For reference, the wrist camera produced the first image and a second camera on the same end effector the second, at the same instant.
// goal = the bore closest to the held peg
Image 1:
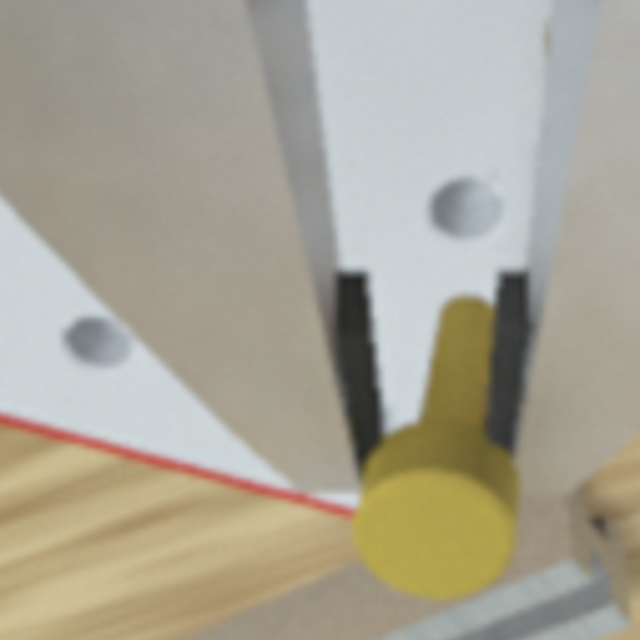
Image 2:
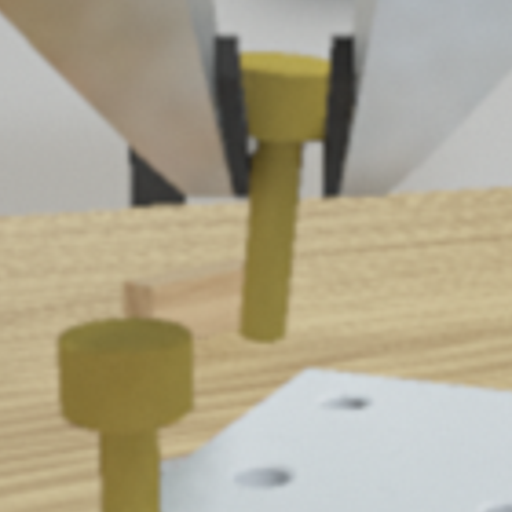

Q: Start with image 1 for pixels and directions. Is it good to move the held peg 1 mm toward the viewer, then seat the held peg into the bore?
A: Not yet. That move goes the wrong way. Swing the held peg's tail end 5.1 degrees to the right and 9.3 degrees away from the viewer, pivoting on its tip. Move the held peg 1 mm away from the viewer. Then guide it straight in.
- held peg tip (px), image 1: [468, 321]
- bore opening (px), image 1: [466, 213]
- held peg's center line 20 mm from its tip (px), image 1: [448, 447]
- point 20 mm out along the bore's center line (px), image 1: [469, 344]
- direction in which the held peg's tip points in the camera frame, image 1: [0.09, -0.67, 0.74]
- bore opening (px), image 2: [262, 474]
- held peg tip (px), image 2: [262, 333]
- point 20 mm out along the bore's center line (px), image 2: [261, 318]
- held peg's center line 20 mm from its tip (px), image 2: [276, 170]
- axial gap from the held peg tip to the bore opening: 18 mm
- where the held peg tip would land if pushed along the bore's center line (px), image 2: [263, 479]
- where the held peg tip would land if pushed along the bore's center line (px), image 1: [466, 201]
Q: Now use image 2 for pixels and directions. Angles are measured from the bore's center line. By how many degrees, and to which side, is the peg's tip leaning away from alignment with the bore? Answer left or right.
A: 5.1 degrees, left
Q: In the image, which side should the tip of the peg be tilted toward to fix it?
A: Right
